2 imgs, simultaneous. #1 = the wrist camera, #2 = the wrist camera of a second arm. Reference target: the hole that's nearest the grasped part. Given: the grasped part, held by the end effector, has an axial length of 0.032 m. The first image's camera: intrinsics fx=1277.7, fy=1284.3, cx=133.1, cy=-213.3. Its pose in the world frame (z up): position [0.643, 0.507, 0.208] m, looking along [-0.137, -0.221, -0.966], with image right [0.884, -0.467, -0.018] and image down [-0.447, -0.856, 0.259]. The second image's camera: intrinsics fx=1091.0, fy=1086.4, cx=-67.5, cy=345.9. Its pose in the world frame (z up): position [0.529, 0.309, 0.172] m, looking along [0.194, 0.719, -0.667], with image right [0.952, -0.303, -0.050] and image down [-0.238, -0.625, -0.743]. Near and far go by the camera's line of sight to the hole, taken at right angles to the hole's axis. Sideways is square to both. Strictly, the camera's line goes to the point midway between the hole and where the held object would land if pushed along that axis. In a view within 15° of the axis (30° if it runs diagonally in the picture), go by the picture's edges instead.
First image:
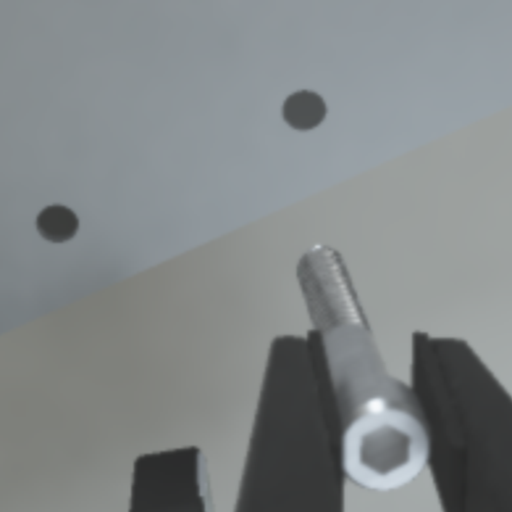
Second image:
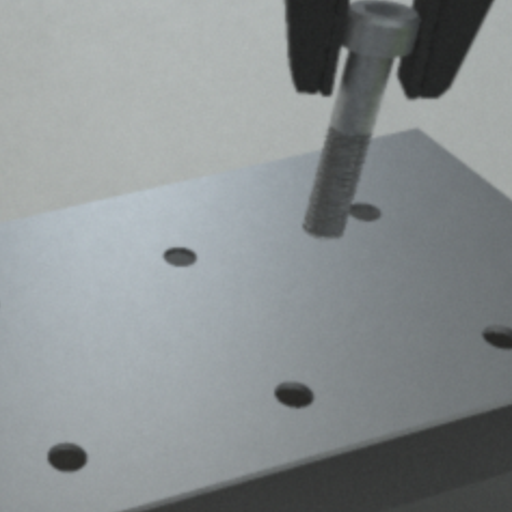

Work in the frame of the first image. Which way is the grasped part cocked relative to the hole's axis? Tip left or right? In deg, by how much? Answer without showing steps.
left, 5°

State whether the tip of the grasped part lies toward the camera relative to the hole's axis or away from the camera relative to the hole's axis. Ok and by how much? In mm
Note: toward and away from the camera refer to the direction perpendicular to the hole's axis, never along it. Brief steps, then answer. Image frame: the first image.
The first image: tip at (320, 268), hole at (304, 110)
The second image: tip at (322, 230), hole at (294, 394)
Let g be the gap along the axis, d the offset away from the first image's camera, and s the offset to the right in the first image
s ≈ -2.1 mm
In the first image it looks 17.9 mm out along the axis: 0.5 g + 0.87 d + 0.01 s = 17.9
In the second image it looks 24.0 mm out along the axis: 0.73 g - 0.62 d + 0.29 s = 24.0
Solving: g = 34.4 mm, d = 0.8 mm
Final answer: away, 0.8 mm

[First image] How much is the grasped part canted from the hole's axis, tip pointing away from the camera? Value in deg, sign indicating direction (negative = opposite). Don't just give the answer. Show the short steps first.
If it were straight, the grasped part would be seen about 36° from end-on
It's seen about 31° from end-on
Its tail end leans 36 - 31 = 5° toward the camera, so its tip points away from the camera
Final answer: 5

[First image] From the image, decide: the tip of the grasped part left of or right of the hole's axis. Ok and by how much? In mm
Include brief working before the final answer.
Tip at (320, 268), hole at (304, 110)
Gap along the axis ≈ 34.3 mm
Pushed straight in, it lands at (290, 119)
Its miss has a component of 14.7 px left
Scale that way ≈ 6.98 px/mm
Offset = 14.7 / 6.98 = 2.1 mm
Final answer: left, 2.1 mm

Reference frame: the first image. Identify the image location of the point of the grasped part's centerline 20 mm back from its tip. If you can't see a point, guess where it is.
(356, 370)

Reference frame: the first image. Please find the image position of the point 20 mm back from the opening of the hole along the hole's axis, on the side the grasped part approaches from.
(321, 189)

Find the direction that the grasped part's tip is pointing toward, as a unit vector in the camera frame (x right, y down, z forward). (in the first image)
[-0.04, -0.15, 0.99]

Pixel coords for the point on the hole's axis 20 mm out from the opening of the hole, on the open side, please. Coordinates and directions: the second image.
(316, 301)

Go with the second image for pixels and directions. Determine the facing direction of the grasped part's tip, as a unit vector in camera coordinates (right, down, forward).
[-0.03, 0.81, 0.59]

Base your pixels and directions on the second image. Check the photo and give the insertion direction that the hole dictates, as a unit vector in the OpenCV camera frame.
[0.05, 0.74, 0.67]

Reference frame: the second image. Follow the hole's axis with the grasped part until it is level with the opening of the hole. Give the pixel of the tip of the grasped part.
(283, 399)
